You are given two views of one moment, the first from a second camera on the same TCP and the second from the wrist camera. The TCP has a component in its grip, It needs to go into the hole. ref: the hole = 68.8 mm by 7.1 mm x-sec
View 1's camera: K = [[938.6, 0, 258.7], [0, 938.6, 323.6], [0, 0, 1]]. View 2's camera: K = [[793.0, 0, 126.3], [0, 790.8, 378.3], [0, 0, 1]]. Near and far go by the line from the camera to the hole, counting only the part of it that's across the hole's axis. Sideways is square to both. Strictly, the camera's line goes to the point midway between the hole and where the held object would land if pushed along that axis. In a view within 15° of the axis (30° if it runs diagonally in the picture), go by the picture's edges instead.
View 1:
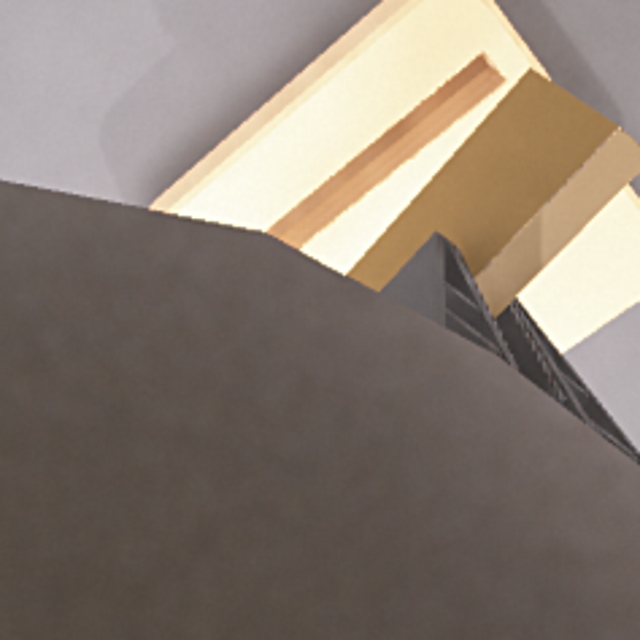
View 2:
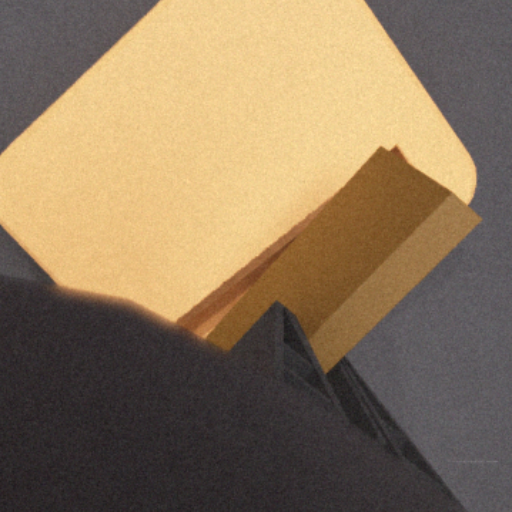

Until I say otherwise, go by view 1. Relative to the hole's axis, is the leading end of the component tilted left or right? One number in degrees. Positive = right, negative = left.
-2
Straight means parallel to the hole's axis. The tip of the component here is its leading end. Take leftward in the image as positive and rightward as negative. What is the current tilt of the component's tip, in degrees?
2°
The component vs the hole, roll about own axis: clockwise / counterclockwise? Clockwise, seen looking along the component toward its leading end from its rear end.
Counterclockwise
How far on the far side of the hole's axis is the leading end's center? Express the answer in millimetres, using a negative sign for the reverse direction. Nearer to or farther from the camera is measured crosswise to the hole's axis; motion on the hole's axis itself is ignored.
3.0
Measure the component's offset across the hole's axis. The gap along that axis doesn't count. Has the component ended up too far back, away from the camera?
Yes
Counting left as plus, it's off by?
-5.9 mm
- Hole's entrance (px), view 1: (345, 188)
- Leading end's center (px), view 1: (395, 242)
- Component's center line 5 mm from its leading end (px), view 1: (400, 253)
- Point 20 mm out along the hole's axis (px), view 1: (353, 223)
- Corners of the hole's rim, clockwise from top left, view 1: (200, 284), (484, 50), (507, 81), (224, 308)
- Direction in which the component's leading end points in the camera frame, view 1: [-0.01, -0.43, 0.90]
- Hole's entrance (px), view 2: (274, 262)
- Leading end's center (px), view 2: (262, 295)
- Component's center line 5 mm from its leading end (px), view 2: (266, 304)
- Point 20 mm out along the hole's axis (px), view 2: (290, 291)
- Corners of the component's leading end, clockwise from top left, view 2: (380, 145), (404, 166), (163, 422), (141, 406)
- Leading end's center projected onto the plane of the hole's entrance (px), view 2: (246, 256)
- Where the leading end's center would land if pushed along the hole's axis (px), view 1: (380, 194)
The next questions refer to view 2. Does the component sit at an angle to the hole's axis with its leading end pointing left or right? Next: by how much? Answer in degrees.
1° right
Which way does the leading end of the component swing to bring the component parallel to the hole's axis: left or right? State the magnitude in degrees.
1° left
